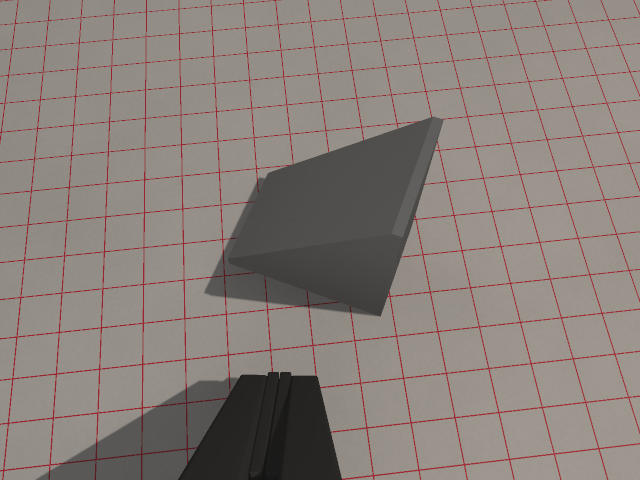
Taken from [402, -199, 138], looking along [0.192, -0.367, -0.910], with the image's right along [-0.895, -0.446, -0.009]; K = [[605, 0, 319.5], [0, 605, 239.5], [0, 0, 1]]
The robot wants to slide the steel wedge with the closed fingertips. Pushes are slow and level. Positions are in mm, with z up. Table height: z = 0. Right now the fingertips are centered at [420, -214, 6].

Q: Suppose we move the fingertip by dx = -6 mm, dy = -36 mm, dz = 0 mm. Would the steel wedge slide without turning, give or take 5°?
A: No.
